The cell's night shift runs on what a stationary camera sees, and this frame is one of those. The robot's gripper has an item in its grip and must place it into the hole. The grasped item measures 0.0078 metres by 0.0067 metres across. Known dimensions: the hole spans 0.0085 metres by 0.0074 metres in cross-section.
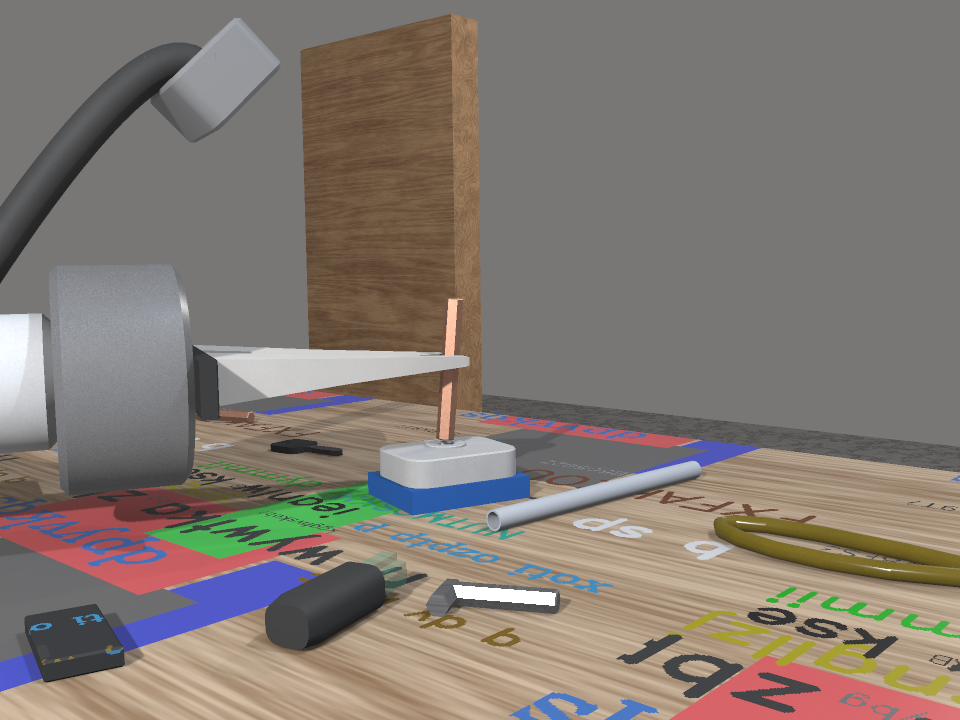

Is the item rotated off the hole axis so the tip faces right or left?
left
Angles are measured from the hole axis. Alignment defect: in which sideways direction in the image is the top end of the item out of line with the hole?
Right
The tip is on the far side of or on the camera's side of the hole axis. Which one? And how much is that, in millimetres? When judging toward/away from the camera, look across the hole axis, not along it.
Can't tell exactly from this view: somewhere between 4 mm to the camera's side and 6 mm to the far side. I'd look again from closer, or from another side.
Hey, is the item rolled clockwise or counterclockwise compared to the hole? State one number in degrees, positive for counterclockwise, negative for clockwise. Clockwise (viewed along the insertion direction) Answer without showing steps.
-7
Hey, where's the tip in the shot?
[445, 439]
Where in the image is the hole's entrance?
[445, 442]
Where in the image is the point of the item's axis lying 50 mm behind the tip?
[452, 322]
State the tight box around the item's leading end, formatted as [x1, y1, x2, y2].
[437, 438, 452, 440]
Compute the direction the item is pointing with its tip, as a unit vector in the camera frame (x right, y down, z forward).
[-0.07, 1.00, 0.04]
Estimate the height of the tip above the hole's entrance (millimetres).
1 mm
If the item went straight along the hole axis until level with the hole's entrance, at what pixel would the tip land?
[445, 442]
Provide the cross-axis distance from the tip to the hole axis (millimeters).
0 mm
